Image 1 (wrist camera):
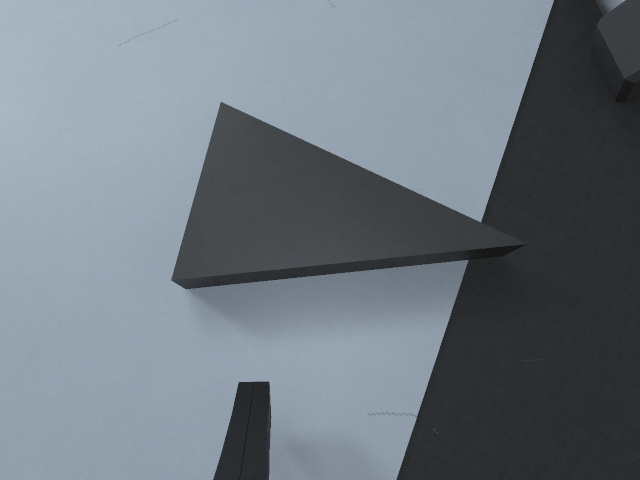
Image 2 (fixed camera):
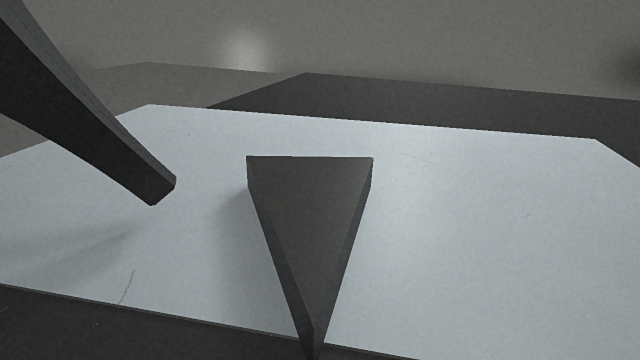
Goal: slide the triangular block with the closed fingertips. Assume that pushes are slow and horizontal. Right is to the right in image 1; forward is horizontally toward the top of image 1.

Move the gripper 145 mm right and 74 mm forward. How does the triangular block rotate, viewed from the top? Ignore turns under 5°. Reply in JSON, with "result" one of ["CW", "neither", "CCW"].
{"result": "neither"}
